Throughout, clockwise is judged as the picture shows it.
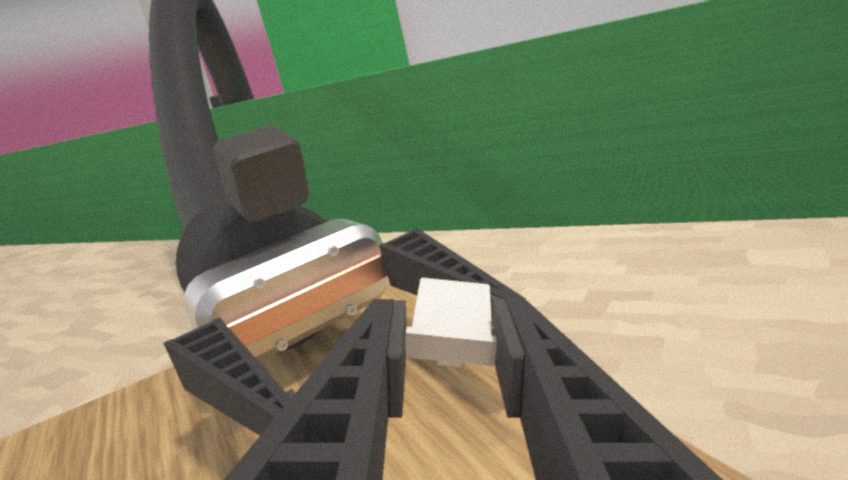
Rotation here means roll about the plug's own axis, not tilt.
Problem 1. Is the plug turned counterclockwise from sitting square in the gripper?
No
